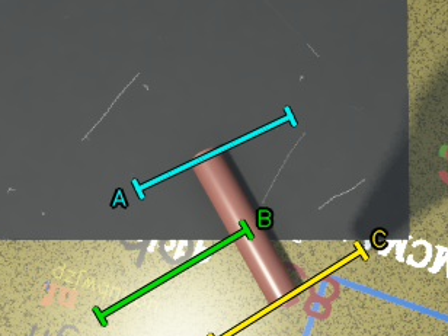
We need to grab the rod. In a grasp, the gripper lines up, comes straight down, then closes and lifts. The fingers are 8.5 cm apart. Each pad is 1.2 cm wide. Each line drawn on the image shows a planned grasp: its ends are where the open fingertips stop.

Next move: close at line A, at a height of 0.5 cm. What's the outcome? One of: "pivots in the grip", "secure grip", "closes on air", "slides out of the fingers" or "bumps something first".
secure grip
